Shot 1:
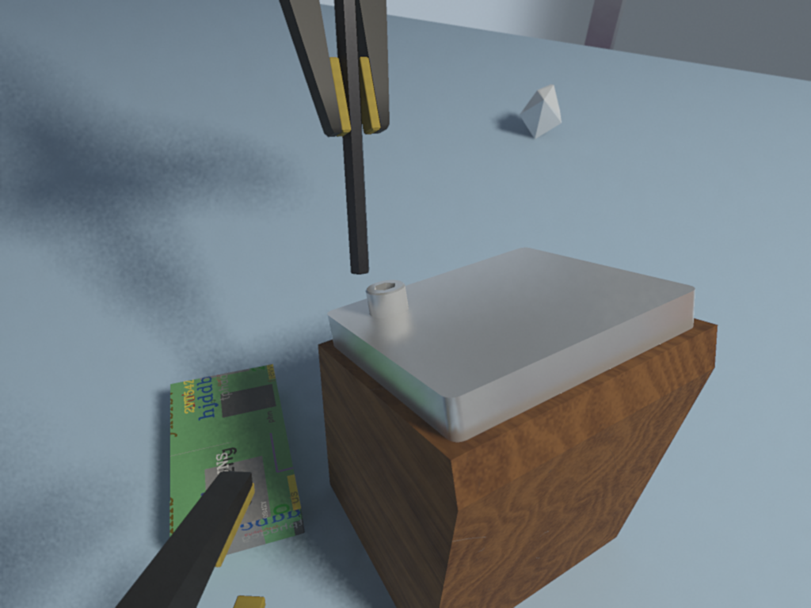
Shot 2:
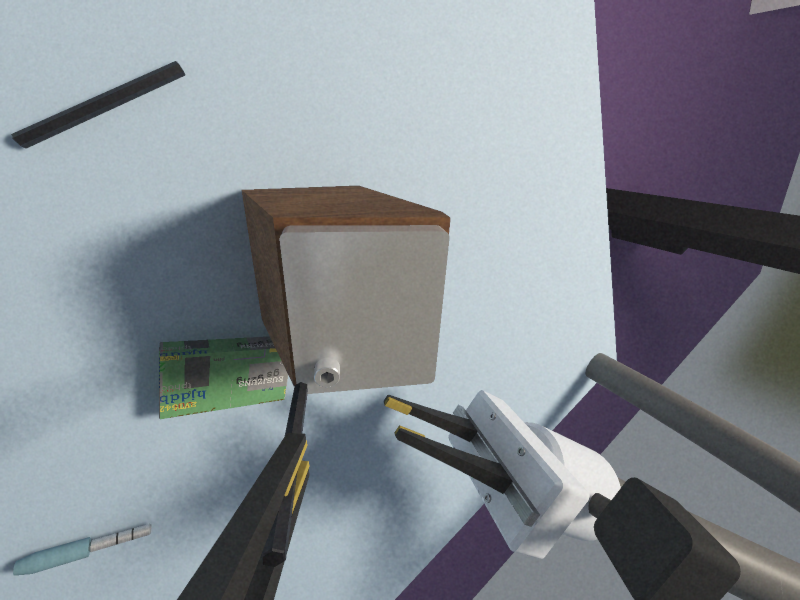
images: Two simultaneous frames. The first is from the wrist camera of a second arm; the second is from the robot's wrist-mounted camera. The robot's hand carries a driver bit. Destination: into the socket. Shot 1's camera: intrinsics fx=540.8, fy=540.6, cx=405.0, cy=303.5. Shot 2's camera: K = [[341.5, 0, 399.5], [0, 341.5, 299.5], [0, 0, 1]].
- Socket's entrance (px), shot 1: (385, 286)
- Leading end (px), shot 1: (360, 272)
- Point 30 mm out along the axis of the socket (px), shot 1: (364, 168)
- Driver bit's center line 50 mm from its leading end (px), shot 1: (348, 72)
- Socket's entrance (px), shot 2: (327, 377)
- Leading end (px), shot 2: (301, 387)
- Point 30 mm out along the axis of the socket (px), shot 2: (325, 436)
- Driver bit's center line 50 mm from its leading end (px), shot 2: (284, 493)
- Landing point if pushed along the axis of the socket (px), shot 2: (301, 383)
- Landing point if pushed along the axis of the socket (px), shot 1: (361, 280)
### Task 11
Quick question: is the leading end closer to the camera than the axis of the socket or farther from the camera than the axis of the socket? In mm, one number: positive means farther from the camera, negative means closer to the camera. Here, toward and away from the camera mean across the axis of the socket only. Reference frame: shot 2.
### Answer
3
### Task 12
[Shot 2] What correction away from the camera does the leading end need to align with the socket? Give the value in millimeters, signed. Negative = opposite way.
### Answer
-3
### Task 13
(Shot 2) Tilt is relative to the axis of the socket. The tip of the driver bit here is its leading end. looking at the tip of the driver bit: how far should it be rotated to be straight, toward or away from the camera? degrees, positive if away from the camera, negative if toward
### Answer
-8°
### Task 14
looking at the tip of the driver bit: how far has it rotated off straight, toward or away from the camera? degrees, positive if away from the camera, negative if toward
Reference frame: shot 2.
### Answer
+8°
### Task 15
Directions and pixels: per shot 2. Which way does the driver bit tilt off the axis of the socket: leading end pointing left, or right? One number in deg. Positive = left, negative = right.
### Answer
-1
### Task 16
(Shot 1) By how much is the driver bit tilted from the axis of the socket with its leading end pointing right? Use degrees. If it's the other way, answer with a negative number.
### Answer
-7
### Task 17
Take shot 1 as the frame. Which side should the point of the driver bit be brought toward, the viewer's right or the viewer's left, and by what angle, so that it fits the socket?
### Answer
The viewer's right, 7°
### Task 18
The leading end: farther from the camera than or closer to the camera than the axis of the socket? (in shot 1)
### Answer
Farther
